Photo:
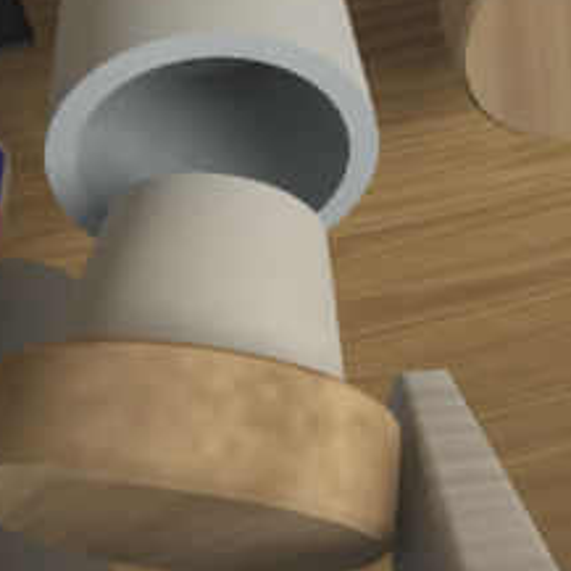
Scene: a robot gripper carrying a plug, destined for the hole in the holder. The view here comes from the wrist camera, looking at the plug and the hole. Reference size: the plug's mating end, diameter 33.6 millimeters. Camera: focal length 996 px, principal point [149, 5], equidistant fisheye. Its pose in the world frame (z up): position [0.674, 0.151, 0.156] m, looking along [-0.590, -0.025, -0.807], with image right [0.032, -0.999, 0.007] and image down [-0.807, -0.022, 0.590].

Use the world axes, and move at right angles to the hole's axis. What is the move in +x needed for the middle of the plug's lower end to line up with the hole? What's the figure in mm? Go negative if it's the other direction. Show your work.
Move right ≈ 0.2 mm, along [0.13, -0.99, 0.00]
Move away from the camera ≈ -5.3 mm, along [-0.99, -0.13, 0.00]
x: 0.2 × 0.13 + -5.3 × -0.99 = 5.3 mm
So: 5.3
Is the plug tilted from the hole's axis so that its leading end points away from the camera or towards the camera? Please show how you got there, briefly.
If it were straight, the plug would be seen about 49° from end-on
It's seen about 61° from end-on
Its back end leans 61 - 49 = 12° away from the camera, so its leading end points towards the camera
So: Towards
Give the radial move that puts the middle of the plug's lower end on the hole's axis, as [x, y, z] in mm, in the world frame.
[5.3, 0.5, 0.0]
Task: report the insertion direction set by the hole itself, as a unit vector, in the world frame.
[0.00, 0.00, -1.00]
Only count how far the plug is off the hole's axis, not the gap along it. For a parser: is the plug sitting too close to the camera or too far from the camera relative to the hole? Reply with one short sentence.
It is too far from the camera.
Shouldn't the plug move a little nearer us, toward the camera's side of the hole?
Yes
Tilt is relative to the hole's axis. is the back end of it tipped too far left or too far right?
left
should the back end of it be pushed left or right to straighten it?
right
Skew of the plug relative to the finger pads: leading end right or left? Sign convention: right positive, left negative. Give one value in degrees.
8
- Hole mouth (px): [212, 163]
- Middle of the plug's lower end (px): [216, 232]
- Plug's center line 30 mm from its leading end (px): [182, 464]
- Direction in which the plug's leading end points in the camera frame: [0.15, -0.74, 0.66]
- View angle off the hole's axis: 45°
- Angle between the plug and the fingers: 16°
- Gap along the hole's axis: 6.7 mm
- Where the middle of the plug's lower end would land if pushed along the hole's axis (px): [213, 192]
